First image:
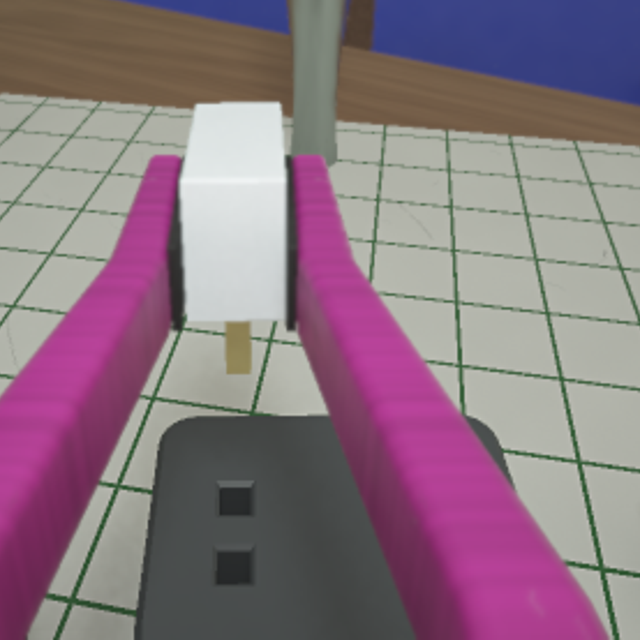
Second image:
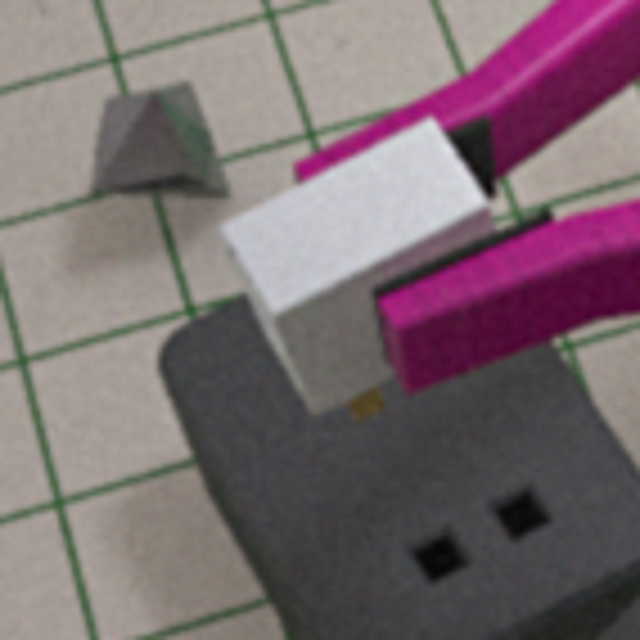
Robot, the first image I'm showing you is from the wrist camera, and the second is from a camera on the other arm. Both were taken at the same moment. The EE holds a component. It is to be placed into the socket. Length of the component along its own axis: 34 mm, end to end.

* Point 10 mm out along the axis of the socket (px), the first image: (233, 488)
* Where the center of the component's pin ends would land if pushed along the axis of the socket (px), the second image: (449, 538)
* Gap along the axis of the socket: 38.6 mm
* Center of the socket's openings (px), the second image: (480, 534)
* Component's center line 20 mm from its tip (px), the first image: (237, 225)
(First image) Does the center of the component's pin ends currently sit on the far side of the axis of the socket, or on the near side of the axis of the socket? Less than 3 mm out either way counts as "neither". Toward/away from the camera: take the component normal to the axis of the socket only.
Far side
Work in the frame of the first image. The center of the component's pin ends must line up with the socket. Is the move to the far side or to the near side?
Near side
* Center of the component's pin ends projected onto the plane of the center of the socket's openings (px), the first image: (243, 509)
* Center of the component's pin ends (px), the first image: (240, 338)
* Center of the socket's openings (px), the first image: (234, 529)
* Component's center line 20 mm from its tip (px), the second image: (378, 286)
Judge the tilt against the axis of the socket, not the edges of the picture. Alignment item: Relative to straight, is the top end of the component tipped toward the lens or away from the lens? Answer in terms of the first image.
The top end is tipped 3° away from the lens.
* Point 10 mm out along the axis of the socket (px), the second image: (472, 496)
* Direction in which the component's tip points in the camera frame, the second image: [0.07, 0.45, 0.89]
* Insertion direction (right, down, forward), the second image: [0.02, 0.48, 0.88]
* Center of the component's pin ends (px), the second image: (411, 379)
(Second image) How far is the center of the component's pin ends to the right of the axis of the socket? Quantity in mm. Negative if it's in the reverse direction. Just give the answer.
-4.0
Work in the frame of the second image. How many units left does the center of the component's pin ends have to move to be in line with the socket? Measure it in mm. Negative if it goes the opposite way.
-4.0
